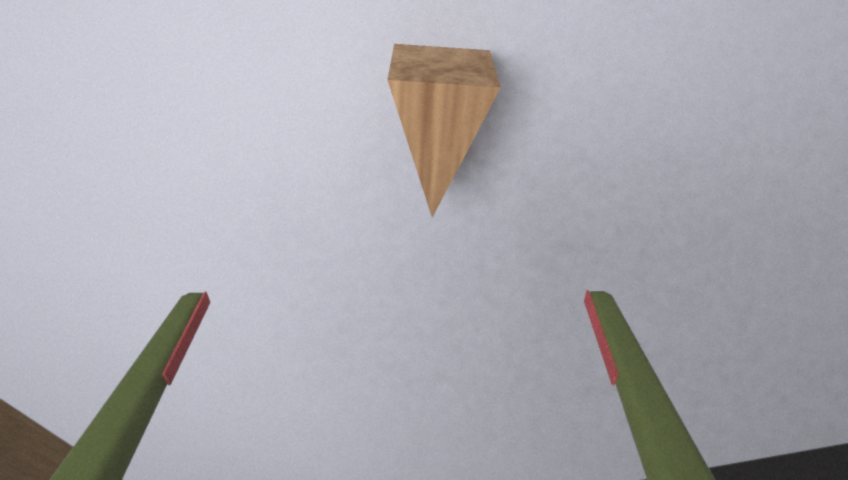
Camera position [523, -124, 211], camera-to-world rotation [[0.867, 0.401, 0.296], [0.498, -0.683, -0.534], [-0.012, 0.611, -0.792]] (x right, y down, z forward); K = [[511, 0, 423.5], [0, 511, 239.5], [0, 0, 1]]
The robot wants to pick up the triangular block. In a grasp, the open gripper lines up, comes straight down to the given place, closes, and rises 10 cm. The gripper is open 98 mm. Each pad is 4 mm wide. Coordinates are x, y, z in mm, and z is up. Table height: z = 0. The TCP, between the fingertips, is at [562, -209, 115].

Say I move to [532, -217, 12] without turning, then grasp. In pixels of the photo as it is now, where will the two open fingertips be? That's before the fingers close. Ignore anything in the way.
[217, 106] and [454, 104]

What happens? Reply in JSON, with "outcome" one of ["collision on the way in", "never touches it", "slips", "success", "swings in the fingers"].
{"outcome": "collision on the way in"}
